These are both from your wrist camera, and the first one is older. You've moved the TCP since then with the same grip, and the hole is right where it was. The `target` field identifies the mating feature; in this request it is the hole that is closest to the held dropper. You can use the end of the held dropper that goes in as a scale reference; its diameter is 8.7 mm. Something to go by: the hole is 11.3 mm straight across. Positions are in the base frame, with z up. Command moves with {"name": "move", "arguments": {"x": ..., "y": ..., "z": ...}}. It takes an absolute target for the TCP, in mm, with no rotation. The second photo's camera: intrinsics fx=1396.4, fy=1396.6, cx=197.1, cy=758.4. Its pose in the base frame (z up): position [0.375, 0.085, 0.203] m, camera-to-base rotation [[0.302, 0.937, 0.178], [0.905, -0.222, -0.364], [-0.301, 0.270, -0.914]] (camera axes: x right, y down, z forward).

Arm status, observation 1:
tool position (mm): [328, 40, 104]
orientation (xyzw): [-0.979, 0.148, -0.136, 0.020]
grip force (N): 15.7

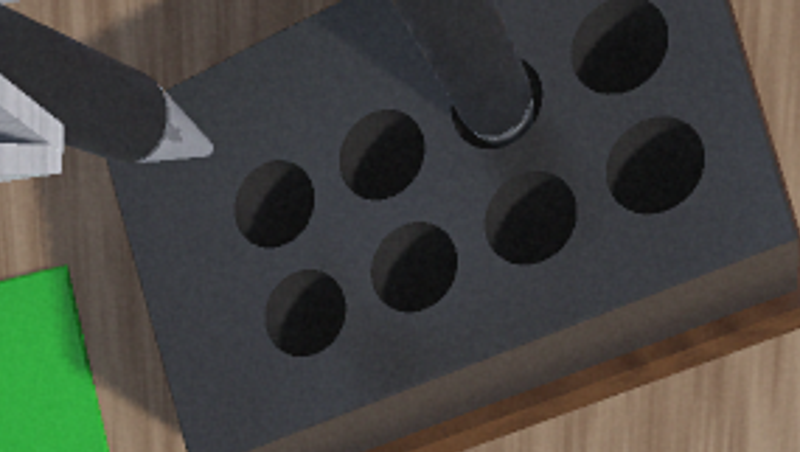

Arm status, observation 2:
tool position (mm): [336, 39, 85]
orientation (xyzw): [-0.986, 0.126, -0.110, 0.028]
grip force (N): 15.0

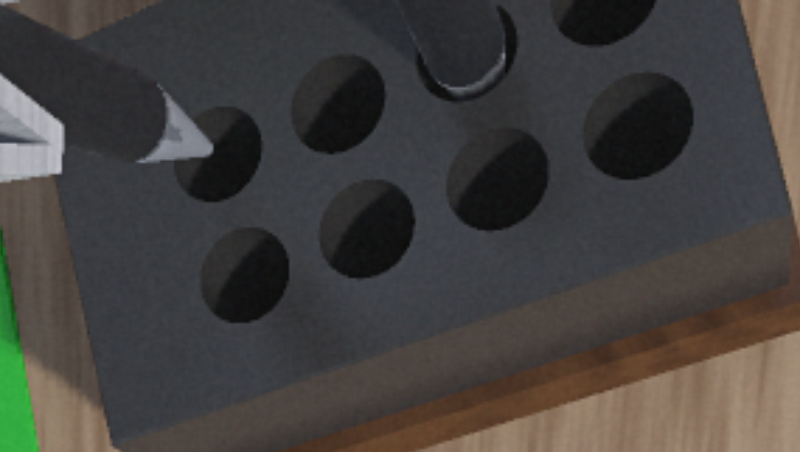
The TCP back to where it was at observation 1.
{"name": "move", "arguments": {"x": 328, "y": 40, "z": 104}}
